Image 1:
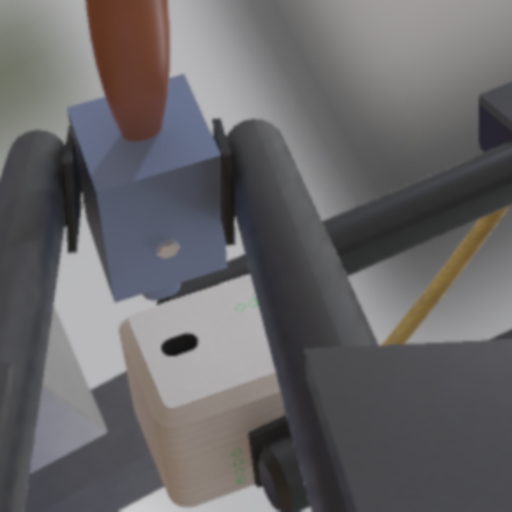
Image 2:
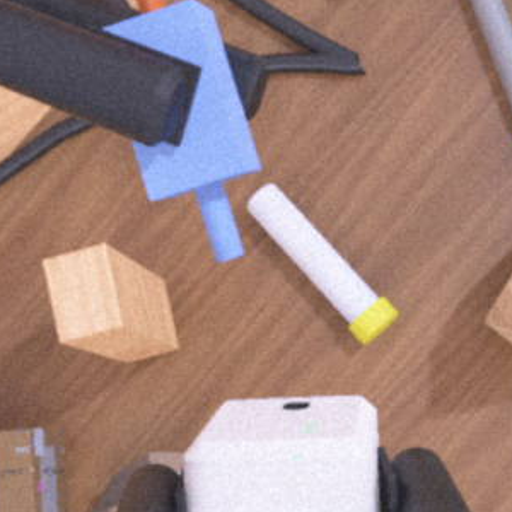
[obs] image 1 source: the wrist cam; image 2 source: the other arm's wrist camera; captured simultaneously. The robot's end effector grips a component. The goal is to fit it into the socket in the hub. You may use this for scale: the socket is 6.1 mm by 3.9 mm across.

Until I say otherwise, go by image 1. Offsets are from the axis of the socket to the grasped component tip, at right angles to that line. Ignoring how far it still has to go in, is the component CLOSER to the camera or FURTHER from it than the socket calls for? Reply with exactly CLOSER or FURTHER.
CLOSER
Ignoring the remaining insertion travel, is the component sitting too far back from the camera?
No.
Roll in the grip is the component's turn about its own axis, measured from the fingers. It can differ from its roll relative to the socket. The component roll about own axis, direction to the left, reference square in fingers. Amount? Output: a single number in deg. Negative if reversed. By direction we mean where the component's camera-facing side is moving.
-15.1
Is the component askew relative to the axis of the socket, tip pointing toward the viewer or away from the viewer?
away
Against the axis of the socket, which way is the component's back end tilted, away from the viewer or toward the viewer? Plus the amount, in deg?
toward, 13.7°
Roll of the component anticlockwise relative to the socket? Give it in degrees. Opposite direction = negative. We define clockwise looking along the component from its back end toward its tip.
-1.7
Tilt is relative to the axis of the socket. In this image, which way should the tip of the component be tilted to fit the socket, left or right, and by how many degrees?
Right, 2.0 degrees
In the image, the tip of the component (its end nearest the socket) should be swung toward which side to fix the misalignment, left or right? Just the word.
right
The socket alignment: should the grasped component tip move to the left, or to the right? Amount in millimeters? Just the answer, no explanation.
right, 1.3 mm
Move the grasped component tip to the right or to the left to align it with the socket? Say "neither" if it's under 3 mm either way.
neither
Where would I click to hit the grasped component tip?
(160, 287)
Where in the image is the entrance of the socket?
(179, 344)
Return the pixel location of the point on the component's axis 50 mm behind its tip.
(132, 51)
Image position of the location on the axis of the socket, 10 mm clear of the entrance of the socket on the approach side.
(171, 297)
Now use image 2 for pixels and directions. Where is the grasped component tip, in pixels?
(230, 258)
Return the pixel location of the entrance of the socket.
(296, 405)
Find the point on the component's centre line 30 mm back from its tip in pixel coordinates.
(167, 55)
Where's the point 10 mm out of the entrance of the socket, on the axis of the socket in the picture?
(292, 335)
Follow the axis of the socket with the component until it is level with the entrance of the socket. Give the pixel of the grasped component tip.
(239, 403)
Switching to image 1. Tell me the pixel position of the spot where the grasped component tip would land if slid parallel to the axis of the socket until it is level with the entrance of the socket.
(179, 391)
